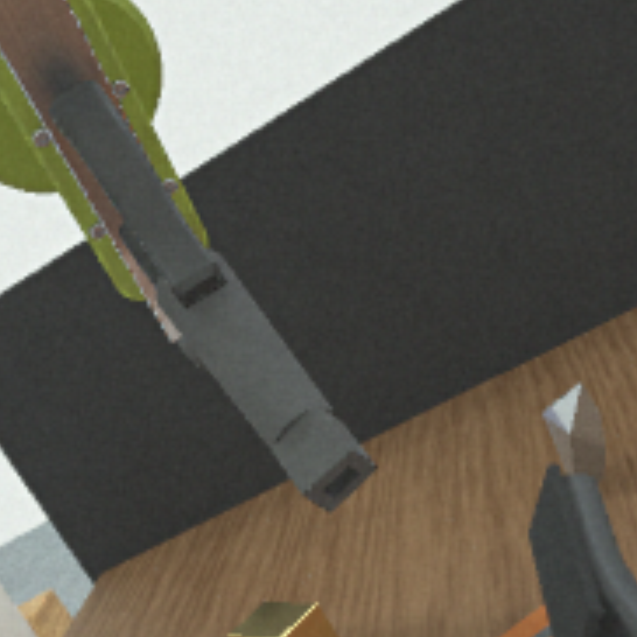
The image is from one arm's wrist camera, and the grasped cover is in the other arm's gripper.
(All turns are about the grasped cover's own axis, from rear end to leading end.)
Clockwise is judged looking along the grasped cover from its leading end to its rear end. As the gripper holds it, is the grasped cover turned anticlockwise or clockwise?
anticlockwise
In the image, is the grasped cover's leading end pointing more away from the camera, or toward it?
toward
